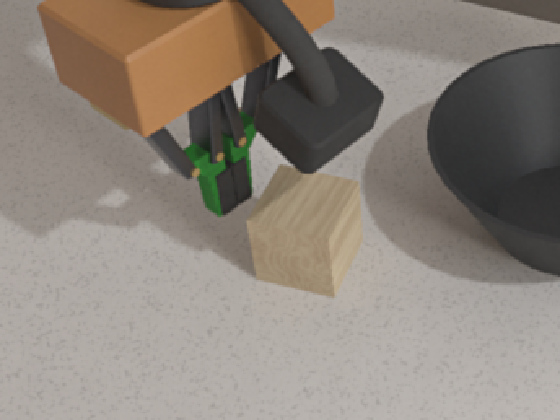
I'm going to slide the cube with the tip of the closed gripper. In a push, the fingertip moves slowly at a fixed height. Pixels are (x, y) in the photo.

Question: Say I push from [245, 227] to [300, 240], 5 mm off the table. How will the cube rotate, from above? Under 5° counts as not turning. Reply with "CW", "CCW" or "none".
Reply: CW
